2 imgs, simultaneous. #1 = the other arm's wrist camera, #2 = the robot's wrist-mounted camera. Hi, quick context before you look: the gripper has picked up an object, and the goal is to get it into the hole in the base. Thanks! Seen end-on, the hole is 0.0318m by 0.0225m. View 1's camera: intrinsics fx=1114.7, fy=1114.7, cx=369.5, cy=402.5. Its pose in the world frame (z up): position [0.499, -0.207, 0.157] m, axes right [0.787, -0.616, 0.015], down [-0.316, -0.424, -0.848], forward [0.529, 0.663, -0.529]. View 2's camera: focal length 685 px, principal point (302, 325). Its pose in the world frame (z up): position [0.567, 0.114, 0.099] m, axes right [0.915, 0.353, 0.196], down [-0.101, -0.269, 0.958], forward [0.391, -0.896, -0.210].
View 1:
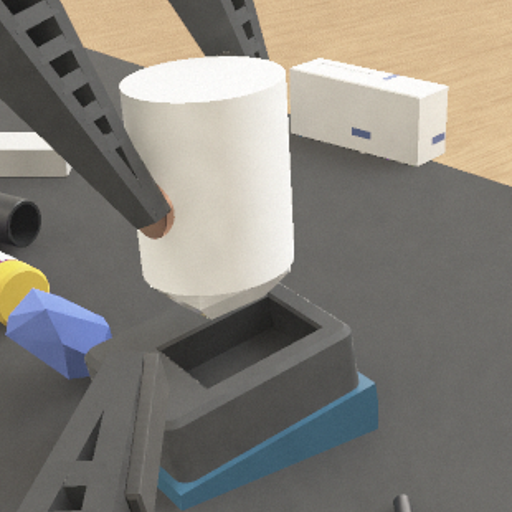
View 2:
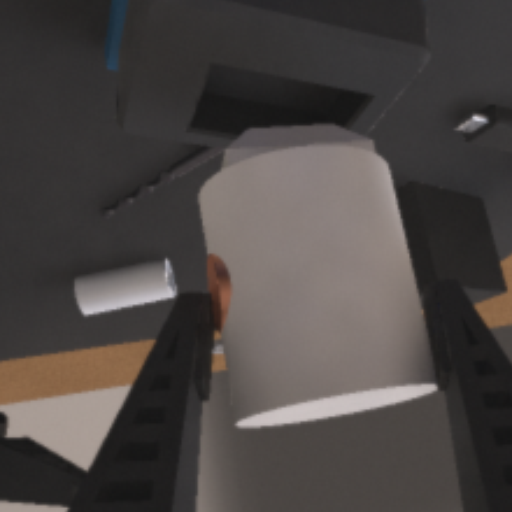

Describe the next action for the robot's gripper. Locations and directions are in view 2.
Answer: Tilt the object's rear end 8.4 degrees left and 2.3 degrees toward the camera, pivoting on its tip. Roll it 8.8 degrees clockwise, as seen from its rear end. Move the object 1.6 mm left and 3.9 mm away from the camera. Then guide it straight in.
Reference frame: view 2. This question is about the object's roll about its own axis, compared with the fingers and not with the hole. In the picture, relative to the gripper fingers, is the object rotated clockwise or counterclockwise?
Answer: It's rotated clockwise.
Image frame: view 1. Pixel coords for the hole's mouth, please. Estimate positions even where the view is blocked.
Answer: (238, 337)
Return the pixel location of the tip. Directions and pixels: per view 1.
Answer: (223, 300)
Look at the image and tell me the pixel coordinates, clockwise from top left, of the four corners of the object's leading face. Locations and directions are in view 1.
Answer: (181, 305), (234, 282), (263, 296), (211, 319)
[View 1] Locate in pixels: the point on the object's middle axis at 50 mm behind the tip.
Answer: (205, 93)
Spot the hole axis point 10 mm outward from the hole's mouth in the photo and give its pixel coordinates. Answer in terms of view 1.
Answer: (230, 303)
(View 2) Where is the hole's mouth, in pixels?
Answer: (276, 114)
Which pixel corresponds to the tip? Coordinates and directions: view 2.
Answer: (285, 141)
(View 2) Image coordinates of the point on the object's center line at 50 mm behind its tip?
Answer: (335, 389)
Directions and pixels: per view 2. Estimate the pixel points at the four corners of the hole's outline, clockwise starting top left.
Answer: (214, 65), (370, 97), (327, 152), (188, 130)
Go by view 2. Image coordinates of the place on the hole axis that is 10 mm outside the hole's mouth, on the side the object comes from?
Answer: (278, 157)
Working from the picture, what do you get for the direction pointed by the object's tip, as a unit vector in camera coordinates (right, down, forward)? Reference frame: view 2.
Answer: [-0.18, -0.96, 0.23]
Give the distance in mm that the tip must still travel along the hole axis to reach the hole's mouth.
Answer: 8.7 mm
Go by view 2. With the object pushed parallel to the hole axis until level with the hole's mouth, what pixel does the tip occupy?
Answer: (284, 102)
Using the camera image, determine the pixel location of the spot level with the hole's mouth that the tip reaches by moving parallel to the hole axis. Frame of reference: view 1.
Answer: (230, 330)
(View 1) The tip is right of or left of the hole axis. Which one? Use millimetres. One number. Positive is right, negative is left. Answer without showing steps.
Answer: -1.7
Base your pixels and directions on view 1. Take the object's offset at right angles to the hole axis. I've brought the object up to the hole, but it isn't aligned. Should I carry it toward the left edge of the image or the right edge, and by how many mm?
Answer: The right edge, 1.7 mm
